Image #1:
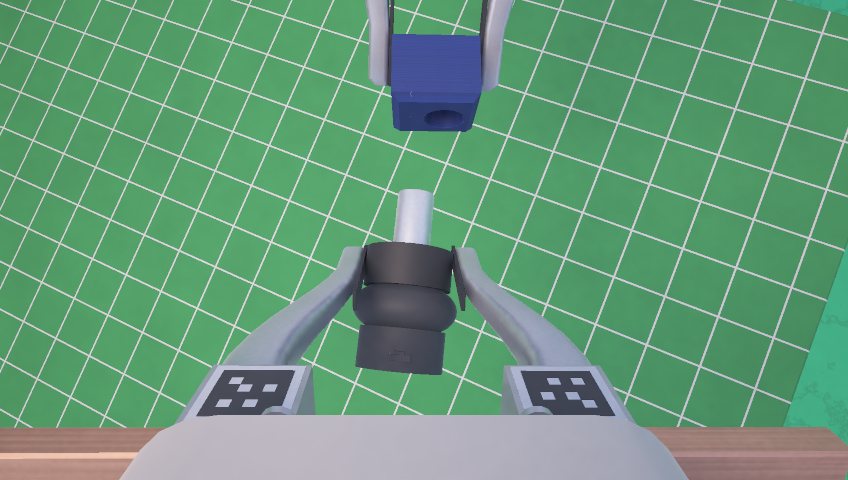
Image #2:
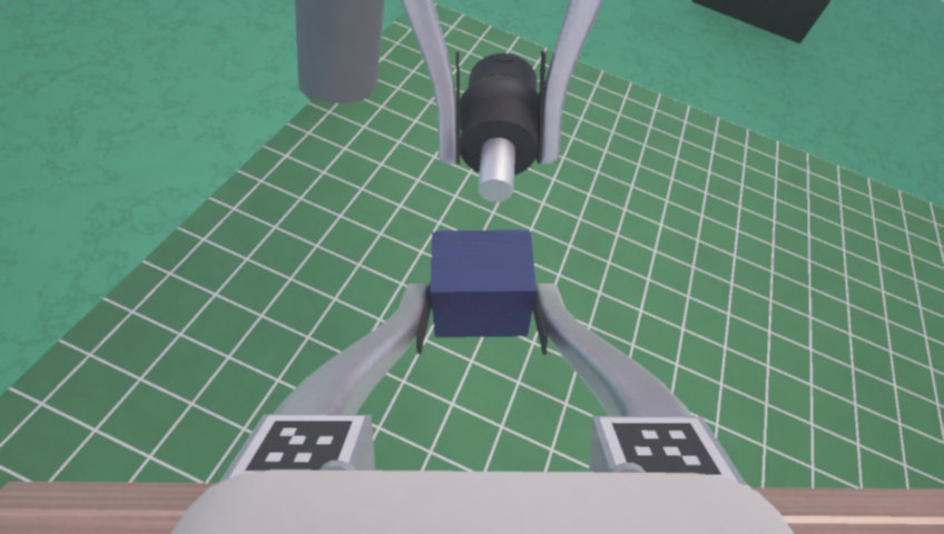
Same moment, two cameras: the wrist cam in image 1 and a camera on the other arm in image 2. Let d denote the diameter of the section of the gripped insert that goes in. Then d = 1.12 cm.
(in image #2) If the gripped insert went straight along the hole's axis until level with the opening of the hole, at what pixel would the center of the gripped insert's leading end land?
(498, 255)
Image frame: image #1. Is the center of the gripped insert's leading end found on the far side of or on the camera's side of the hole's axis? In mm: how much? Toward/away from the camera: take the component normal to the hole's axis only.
0 mm
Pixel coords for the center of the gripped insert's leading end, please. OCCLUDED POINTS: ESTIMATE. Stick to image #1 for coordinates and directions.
(416, 194)
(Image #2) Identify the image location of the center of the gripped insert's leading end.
(495, 190)
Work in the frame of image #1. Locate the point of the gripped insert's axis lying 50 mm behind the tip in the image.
(399, 359)
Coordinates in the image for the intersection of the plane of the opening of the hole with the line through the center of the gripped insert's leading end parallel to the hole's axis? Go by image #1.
(416, 119)
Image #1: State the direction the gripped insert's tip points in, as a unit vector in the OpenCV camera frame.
[0.09, -0.98, 0.20]
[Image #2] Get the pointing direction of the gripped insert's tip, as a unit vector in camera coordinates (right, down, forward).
[-0.07, 0.82, -0.57]
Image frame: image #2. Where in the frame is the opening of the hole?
(469, 254)
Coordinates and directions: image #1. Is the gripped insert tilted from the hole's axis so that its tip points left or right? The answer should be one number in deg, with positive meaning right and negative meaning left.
5
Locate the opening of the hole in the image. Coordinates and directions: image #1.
(443, 119)
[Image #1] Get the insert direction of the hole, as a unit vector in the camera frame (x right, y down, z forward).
[0.00, -0.98, 0.21]
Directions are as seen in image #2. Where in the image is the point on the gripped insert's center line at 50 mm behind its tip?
(502, 88)
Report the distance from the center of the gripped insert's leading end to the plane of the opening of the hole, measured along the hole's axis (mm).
25 mm
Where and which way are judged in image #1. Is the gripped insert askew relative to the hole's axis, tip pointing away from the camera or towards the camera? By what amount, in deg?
0°
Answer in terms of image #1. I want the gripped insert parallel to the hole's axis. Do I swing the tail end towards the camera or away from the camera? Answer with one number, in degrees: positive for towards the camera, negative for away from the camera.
0
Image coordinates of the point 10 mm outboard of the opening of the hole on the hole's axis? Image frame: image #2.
(469, 227)
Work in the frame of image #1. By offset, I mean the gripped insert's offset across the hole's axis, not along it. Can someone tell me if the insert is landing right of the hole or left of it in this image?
It's landing left of it.
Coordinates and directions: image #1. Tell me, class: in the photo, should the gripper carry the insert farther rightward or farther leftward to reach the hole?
It should carry it farther rightward.
